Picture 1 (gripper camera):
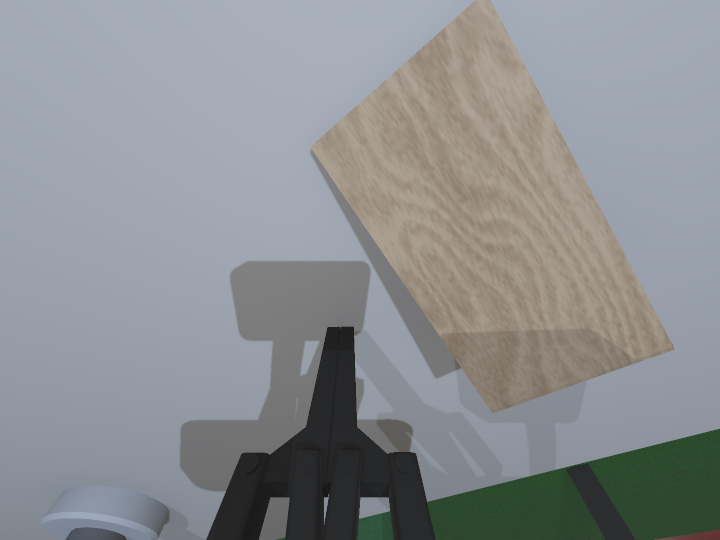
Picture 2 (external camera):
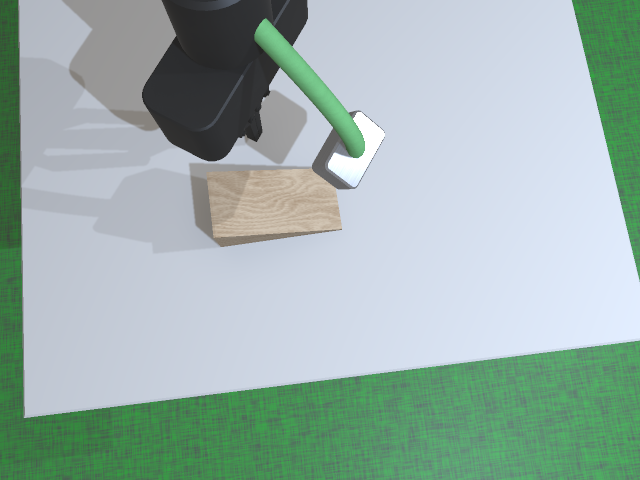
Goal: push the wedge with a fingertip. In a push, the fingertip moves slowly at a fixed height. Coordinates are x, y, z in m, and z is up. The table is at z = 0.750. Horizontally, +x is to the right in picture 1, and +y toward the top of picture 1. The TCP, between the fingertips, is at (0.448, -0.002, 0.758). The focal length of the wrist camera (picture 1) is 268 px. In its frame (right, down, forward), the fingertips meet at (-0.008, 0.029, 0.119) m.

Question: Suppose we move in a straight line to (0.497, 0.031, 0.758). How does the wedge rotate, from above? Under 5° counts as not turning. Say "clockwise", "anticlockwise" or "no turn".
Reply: no turn

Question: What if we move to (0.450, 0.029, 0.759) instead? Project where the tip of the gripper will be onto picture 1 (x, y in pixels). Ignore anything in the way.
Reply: (343, 277)

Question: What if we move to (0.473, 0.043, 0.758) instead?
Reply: (407, 244)

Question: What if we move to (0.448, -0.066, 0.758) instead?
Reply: (345, 415)

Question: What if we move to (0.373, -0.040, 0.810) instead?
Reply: (124, 521)
